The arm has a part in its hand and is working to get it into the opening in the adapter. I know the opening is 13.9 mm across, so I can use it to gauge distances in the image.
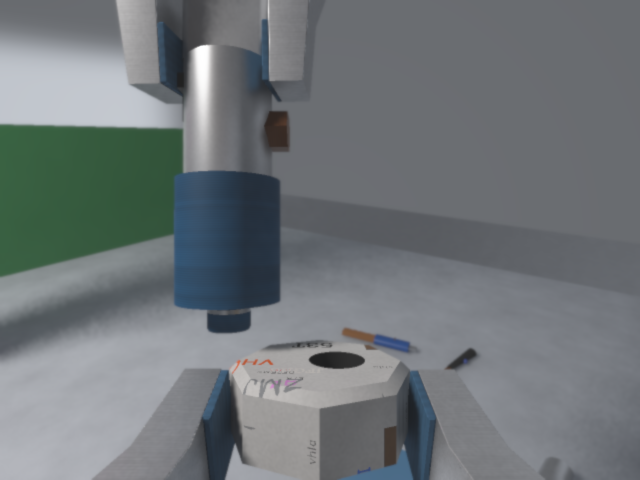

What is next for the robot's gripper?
Move the part 28.3 mm right and 18.5 mm closer to the camera. Then push it straight in.
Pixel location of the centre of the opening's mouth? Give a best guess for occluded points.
(336, 359)
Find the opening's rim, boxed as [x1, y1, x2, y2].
[308, 351, 365, 368]
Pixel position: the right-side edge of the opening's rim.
(364, 358)
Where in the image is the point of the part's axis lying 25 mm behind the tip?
(229, 241)
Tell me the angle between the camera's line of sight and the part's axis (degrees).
78
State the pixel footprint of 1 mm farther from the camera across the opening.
1.4
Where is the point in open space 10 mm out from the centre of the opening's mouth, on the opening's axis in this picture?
(336, 318)
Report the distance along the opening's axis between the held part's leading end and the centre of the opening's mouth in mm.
4.0 mm
